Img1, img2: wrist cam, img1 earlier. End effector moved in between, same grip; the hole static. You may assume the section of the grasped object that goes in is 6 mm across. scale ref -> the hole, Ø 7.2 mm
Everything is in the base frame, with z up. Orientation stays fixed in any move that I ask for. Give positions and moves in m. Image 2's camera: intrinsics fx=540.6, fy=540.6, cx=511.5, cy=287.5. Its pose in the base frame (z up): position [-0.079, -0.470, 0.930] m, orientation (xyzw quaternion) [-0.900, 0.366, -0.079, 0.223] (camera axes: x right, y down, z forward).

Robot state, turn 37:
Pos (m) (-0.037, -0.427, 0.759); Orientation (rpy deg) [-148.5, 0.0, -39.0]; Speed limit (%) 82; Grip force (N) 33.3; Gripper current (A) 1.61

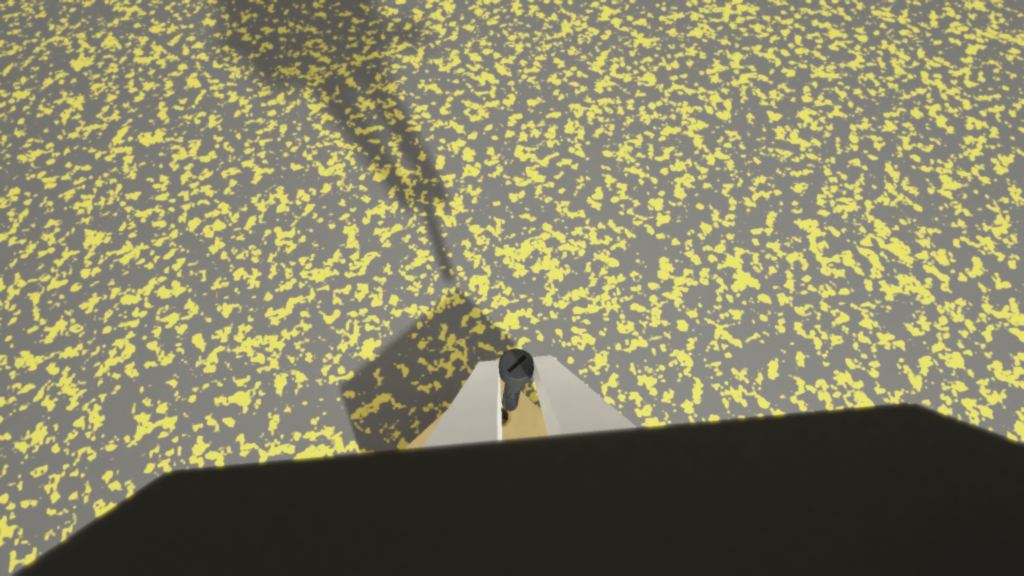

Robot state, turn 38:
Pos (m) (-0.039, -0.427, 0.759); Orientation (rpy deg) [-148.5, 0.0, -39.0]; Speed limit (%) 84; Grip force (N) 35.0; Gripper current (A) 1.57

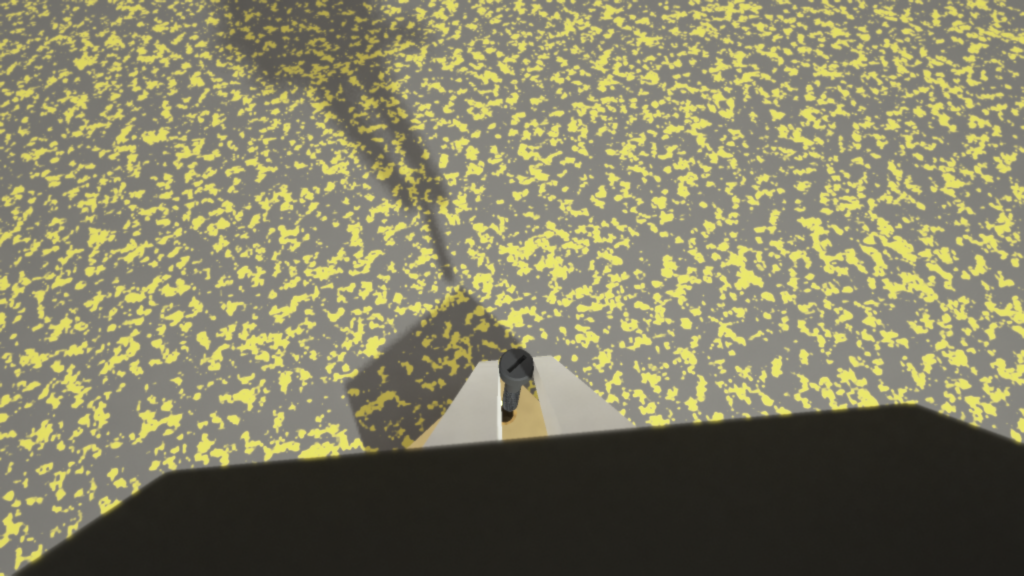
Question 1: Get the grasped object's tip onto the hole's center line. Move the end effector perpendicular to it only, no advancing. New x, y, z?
(-0.040, -0.425, 0.759)
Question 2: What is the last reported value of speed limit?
84%
